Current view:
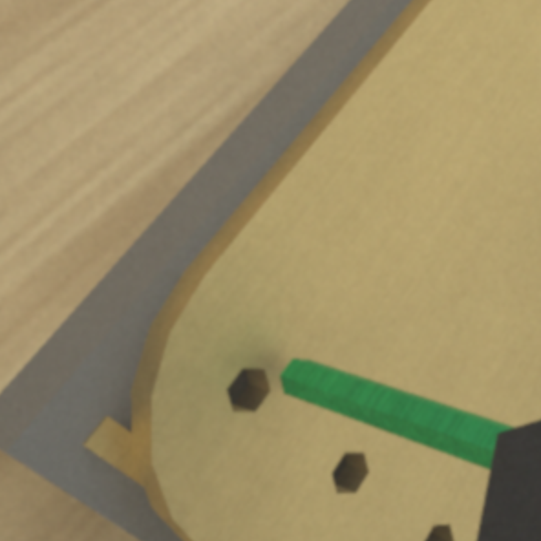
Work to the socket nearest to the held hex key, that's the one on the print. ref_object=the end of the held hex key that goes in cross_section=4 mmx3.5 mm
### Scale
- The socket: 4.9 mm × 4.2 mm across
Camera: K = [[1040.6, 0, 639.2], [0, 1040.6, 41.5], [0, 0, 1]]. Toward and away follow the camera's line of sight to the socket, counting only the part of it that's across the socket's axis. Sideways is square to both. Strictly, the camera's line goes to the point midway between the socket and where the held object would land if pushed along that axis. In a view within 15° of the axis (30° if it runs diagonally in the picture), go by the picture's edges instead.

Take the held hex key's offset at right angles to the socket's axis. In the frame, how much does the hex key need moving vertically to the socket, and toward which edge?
3 mm, toward the bottom edge
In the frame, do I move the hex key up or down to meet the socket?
down
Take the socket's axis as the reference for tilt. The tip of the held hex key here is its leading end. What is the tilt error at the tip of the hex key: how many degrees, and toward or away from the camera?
5° toward the camera
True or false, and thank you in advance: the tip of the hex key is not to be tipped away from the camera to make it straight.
False
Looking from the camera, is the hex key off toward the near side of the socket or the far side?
Far side
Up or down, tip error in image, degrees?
Up 2°
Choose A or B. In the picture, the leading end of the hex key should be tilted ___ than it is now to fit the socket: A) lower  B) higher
A
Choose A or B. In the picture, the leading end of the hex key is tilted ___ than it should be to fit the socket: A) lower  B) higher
B
